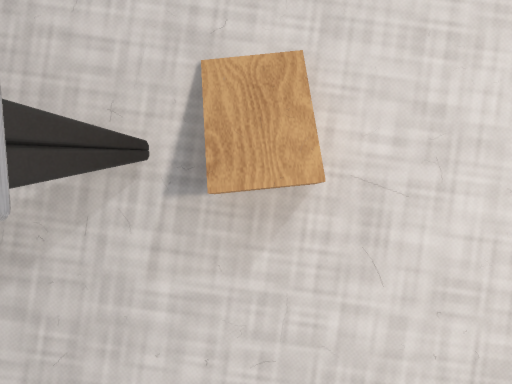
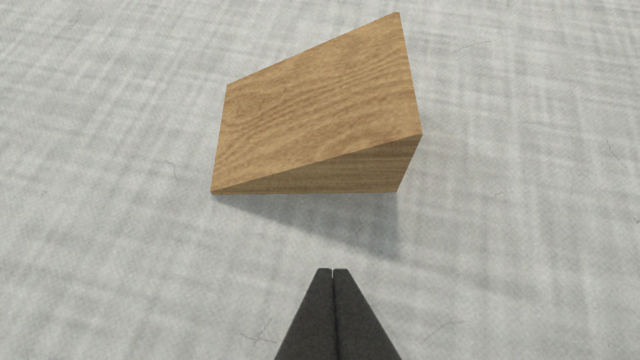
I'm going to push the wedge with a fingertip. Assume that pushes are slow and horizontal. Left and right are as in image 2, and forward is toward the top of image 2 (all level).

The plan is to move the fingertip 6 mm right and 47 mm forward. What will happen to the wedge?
It slides, and turns counterclockwise by about 5° (seen from above).

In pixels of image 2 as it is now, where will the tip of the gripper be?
(346, 159)

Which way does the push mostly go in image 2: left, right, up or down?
up

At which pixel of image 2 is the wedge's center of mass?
(329, 116)

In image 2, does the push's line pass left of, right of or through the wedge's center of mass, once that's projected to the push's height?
Right of it

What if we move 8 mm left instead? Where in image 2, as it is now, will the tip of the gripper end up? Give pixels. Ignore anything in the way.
(309, 281)

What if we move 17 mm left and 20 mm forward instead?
(282, 224)

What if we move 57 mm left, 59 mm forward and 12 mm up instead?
(181, 115)

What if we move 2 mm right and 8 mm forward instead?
(336, 258)
